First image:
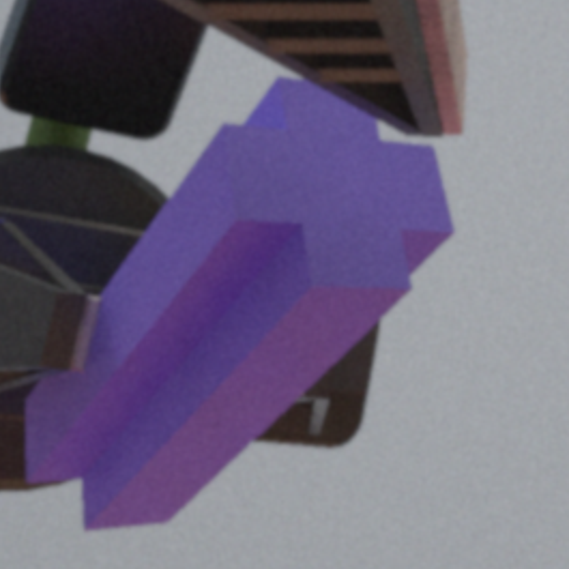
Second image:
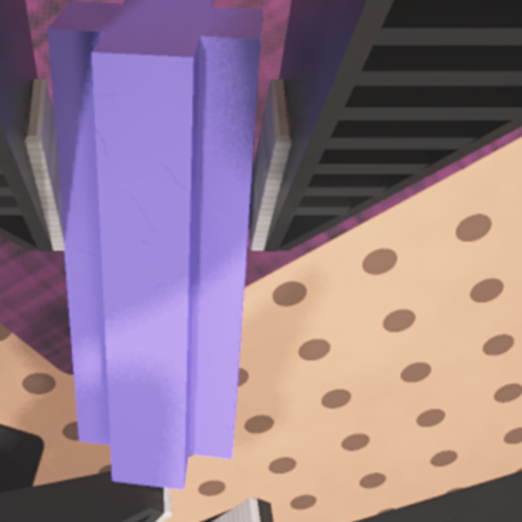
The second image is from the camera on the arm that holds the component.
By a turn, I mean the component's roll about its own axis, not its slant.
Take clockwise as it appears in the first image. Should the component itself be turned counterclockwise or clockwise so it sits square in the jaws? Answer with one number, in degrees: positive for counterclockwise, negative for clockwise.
-8
